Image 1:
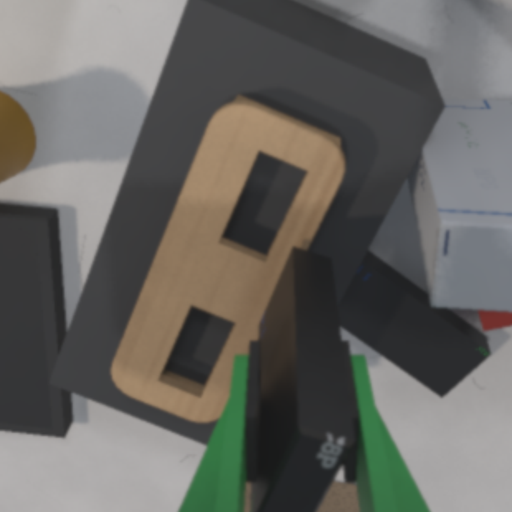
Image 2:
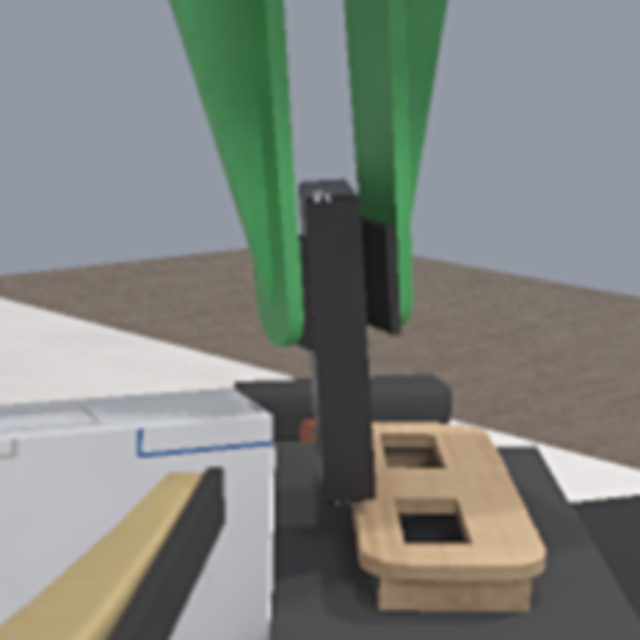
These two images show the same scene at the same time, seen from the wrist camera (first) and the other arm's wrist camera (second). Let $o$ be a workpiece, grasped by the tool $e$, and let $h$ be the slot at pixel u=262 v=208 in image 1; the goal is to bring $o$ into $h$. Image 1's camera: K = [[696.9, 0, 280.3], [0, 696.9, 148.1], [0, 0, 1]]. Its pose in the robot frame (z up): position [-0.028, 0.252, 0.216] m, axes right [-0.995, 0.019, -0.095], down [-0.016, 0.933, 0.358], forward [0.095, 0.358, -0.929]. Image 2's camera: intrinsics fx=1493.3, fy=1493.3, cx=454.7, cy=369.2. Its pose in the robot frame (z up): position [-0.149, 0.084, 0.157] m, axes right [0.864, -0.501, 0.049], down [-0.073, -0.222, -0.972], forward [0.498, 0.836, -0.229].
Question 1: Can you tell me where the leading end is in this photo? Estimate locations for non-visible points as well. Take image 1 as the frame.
(294, 290)
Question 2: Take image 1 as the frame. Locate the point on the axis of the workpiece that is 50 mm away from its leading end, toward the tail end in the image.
(298, 437)
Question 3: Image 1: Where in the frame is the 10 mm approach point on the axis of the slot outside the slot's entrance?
(257, 226)
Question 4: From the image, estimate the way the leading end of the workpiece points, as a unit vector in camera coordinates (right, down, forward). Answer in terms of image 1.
[0.00, -0.38, 0.93]
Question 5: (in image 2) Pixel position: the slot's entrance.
(431, 520)
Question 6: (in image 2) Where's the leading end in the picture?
(346, 483)
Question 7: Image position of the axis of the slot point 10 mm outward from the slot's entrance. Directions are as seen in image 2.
(434, 472)
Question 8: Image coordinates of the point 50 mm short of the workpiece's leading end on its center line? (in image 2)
(331, 247)
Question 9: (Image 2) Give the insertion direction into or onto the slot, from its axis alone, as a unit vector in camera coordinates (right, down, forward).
[-0.05, 0.97, 0.23]
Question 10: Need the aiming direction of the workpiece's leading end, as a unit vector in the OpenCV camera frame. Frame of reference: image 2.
[0.04, 0.97, 0.26]
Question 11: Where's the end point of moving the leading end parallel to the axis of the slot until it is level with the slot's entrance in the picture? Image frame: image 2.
(346, 492)
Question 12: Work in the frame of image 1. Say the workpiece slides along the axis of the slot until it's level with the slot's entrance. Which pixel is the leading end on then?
(294, 286)
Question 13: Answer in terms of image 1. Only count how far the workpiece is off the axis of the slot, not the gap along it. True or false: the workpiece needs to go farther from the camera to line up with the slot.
False
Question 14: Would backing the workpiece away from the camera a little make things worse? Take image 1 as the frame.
Yes
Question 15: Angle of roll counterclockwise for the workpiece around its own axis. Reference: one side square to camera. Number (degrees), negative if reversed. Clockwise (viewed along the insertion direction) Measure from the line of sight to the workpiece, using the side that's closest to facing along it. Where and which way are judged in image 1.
-22
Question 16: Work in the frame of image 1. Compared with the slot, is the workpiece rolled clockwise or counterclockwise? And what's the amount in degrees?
Counterclockwise, 2°
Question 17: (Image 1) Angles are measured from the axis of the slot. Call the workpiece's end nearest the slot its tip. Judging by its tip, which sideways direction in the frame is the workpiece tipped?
Left
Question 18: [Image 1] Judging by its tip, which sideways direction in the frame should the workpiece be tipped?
Right
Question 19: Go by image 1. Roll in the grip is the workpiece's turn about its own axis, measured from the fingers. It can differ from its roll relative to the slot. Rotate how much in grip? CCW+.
+20°
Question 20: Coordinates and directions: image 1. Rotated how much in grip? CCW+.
-20°
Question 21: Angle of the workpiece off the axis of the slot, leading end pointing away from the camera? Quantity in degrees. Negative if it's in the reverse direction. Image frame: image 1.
0
